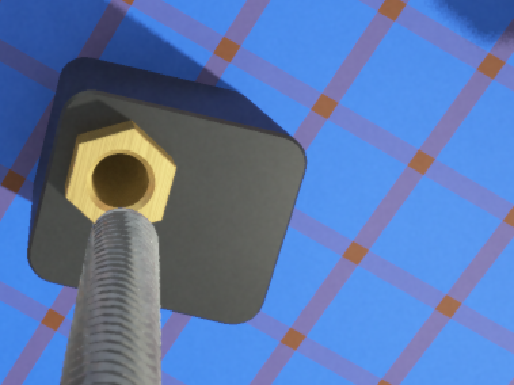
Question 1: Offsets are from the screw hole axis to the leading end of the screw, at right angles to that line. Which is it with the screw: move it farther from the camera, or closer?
Move it farther from the camera, 1 mm.
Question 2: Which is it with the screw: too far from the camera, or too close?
Too close to the camera, 1 mm.
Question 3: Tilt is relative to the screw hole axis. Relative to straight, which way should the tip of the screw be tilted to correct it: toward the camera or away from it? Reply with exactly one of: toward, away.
toward
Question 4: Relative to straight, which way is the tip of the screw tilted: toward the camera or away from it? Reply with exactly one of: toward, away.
away
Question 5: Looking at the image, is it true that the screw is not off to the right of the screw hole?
Yes
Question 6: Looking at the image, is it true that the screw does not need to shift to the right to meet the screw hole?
No
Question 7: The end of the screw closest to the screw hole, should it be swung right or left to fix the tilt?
It should be swung left.
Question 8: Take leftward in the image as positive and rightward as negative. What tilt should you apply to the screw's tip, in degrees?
7°
